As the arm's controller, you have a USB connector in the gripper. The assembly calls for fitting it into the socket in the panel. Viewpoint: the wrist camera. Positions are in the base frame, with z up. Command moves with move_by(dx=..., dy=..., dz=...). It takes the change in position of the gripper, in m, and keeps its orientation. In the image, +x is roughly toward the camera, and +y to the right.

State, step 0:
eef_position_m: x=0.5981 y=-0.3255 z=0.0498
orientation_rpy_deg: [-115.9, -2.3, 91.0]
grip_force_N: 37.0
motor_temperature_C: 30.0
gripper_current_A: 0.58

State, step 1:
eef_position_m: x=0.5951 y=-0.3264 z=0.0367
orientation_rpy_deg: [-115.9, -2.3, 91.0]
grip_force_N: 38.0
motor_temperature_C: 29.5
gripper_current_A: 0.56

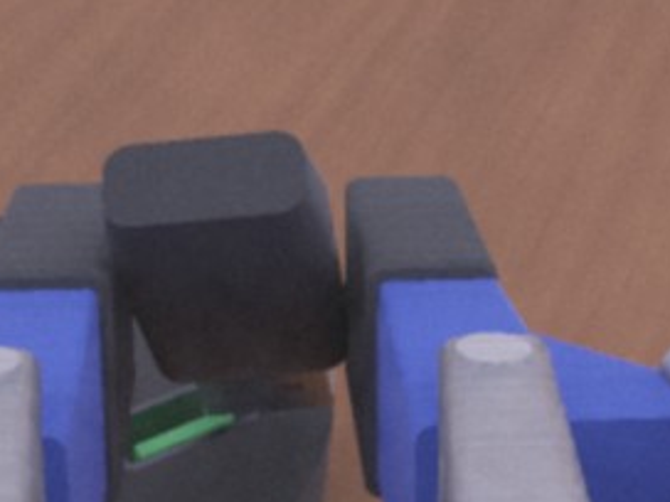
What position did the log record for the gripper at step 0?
x=0.5981 y=-0.3255 z=0.0498
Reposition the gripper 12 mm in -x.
move_by(dx=-0.0120, dy=0.0000, dz=0.0000)
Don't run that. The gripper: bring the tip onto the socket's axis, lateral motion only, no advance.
move_by(dx=0.0011, dy=-0.0082, dz=0.0000)
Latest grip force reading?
38.0 N
